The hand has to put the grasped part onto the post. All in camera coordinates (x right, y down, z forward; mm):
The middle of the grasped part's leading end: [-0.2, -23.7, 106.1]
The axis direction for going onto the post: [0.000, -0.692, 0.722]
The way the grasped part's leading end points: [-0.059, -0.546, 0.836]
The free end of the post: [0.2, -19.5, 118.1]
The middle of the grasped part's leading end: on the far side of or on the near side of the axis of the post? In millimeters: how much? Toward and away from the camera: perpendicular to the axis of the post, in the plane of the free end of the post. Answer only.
11.3 mm to the near side

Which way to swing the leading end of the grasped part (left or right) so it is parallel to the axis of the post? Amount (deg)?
3.4° right

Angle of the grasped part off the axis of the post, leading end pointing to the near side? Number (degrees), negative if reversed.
-10.6

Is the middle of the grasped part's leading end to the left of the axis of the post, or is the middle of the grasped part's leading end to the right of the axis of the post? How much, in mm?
0.4 mm left
